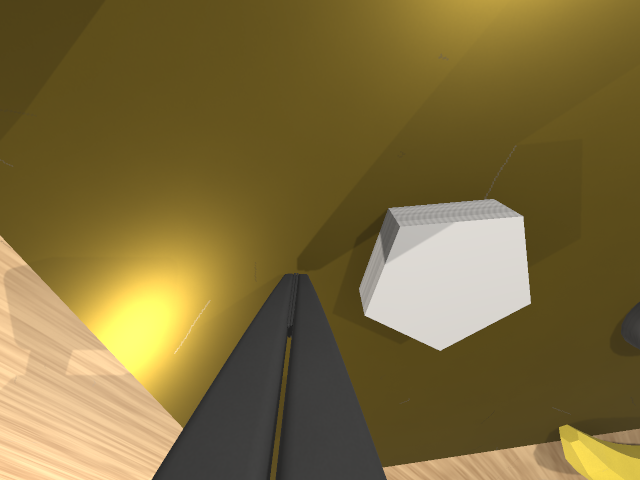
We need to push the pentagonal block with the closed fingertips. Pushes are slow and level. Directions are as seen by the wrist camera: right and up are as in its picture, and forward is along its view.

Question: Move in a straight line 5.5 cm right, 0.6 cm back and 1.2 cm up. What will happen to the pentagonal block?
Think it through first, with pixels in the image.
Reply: The push goes from [296, 278] to [411, 254].
In the image, it goes mostly right.
The center of mass is at [441, 275]. Projected to the push's height, it's at [436, 268].
The push's line passes above the center of mass.
Pushing right, above the center of mass, turns it clockwise.
Answer: It slides, and turns clockwise by about 10° (seen from above).

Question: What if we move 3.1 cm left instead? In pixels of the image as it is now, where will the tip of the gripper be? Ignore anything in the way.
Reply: [233, 278]
